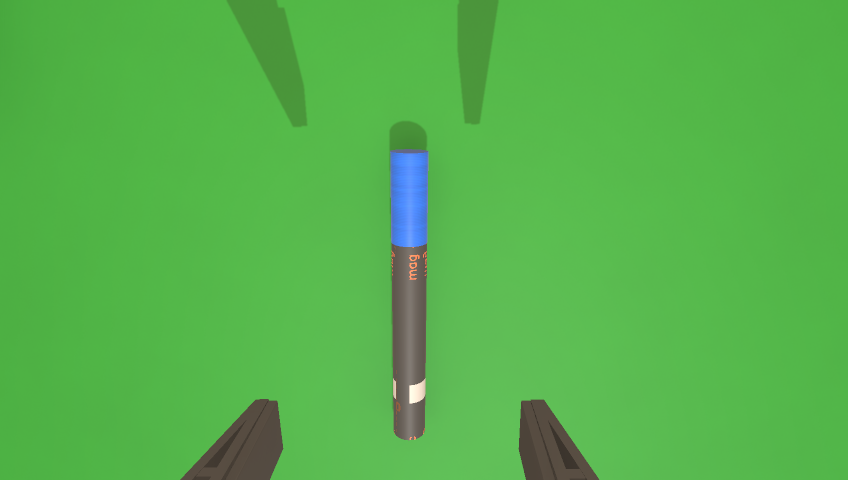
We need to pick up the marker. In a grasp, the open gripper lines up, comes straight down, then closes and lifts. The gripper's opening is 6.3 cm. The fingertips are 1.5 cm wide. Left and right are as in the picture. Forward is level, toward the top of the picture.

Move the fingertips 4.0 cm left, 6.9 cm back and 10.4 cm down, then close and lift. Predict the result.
A finger hits the marker on the way in.

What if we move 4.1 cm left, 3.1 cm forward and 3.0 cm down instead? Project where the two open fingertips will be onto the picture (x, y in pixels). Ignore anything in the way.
(168, 272) and (372, 271)

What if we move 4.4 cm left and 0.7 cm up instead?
(101, 439) and (349, 440)

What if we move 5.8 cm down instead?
(328, 324) and (493, 323)

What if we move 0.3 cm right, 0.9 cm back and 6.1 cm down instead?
(338, 341) and (499, 340)

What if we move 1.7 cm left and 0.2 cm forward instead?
(218, 417) and (456, 418)

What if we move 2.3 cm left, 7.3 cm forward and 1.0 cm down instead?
(173, 138) and (432, 135)

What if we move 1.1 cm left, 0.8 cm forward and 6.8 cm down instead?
(305, 294) and (463, 293)
